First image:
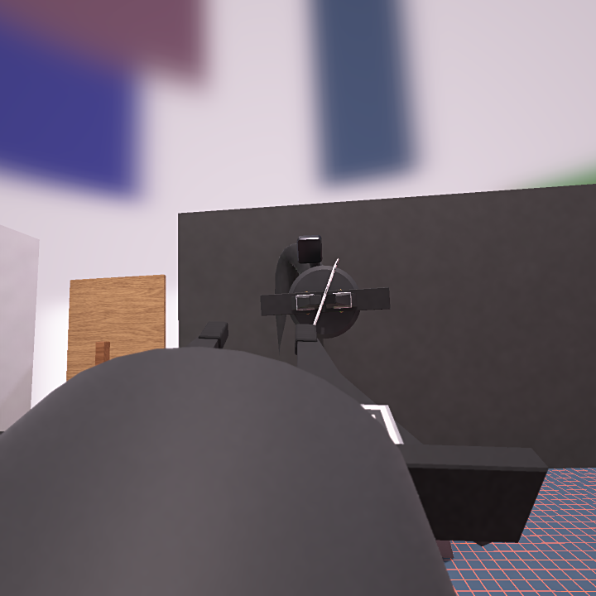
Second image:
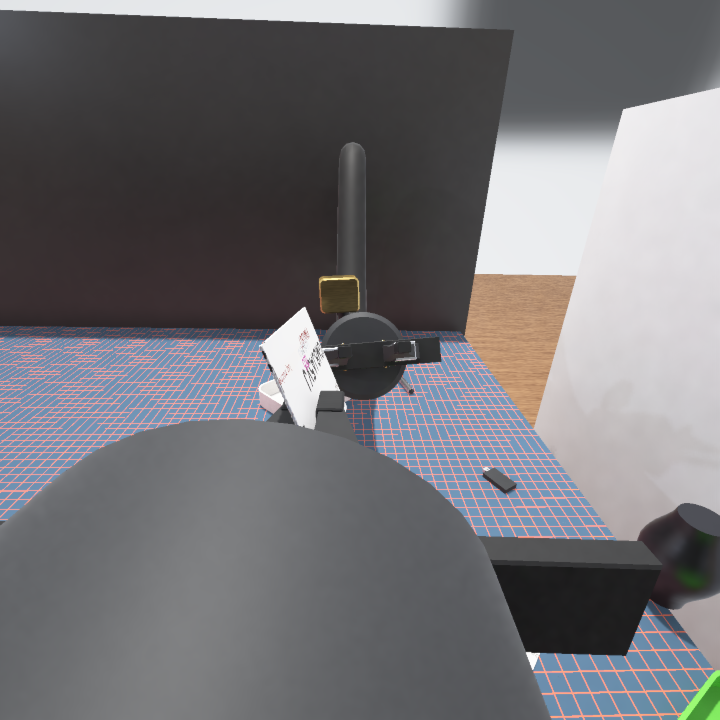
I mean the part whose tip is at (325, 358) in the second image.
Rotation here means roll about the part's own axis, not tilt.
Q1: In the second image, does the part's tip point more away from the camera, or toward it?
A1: away
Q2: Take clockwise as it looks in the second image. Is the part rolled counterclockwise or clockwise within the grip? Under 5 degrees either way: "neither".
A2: counterclockwise
